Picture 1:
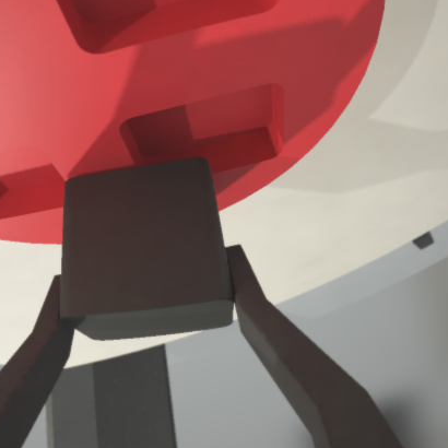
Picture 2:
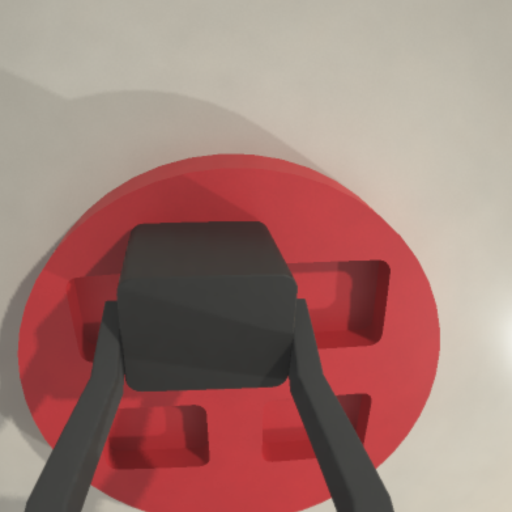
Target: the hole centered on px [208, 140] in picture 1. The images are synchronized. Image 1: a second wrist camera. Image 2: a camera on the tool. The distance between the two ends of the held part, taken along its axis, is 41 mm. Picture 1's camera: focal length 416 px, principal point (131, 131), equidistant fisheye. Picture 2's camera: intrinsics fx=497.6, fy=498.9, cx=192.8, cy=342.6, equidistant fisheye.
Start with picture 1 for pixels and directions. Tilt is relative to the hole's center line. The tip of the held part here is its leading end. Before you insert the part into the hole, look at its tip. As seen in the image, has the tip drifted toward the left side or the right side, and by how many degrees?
The right side, 2 degrees
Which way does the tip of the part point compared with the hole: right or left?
Right
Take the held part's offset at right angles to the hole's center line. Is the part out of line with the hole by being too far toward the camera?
No
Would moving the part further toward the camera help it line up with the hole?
Yes
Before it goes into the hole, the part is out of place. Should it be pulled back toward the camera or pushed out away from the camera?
Pulled back
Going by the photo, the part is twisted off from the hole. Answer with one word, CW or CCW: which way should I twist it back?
CCW
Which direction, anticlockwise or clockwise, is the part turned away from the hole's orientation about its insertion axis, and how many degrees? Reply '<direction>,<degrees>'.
clockwise,3
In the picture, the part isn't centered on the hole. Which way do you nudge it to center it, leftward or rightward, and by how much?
Rightward, 21.7 mm
